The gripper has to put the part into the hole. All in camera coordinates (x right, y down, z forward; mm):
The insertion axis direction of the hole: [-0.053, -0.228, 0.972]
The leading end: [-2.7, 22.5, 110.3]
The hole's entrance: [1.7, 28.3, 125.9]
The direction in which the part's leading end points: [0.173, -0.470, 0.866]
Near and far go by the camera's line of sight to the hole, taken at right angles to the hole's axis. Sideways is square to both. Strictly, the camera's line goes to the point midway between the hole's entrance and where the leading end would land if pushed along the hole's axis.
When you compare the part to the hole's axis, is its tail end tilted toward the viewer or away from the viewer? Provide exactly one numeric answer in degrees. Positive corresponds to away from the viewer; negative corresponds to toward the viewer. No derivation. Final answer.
14.1
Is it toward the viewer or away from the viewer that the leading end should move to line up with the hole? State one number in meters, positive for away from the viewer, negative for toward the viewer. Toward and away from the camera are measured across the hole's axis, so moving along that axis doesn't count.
0.010
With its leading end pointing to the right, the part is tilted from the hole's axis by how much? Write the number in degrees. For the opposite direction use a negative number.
14.4
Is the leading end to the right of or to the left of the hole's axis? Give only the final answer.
Left
